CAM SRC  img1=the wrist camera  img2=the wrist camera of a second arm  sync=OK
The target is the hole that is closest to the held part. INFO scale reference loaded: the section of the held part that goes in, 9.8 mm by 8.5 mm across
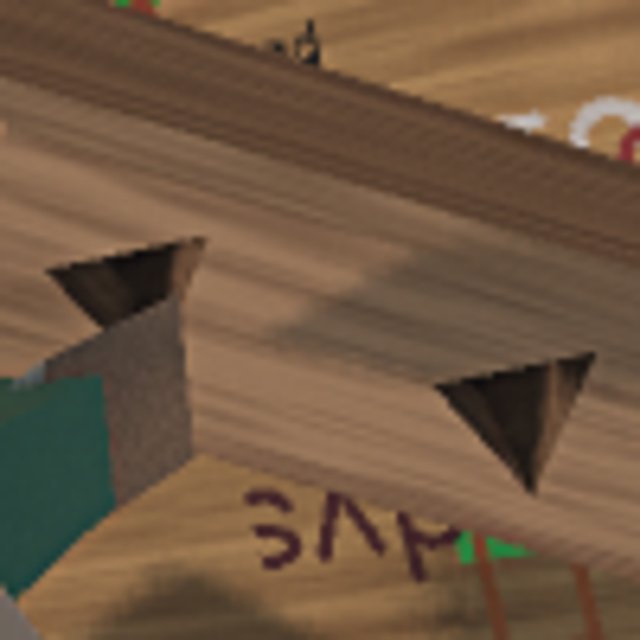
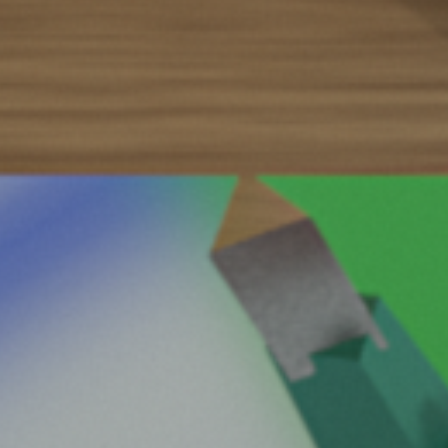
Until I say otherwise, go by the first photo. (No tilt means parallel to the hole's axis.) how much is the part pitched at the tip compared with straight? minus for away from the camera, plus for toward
-15.1°
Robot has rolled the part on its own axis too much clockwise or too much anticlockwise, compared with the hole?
anticlockwise
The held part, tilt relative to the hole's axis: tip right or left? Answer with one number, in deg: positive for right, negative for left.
+23.0
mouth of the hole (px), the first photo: (134, 296)
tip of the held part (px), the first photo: (143, 376)
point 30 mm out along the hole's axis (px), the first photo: (181, 494)
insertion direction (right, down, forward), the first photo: [0.02, -0.40, 0.91]
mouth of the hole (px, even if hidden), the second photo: (262, 107)
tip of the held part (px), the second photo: (252, 211)
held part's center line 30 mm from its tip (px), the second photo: (366, 392)
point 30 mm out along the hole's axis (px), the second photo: (230, 331)
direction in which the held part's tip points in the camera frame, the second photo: [-0.46, -0.71, -0.54]
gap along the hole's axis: 12 mm
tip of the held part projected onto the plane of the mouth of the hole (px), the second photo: (267, 111)
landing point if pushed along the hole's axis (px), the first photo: (126, 302)
